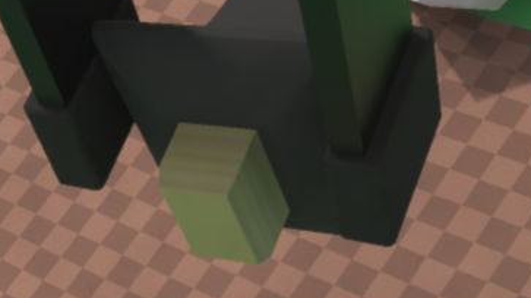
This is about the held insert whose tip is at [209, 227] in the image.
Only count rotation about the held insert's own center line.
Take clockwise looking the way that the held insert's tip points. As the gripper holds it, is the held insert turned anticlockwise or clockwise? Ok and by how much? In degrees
6 deg clockwise
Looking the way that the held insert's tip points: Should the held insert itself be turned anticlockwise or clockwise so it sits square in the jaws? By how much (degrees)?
6 deg anticlockwise
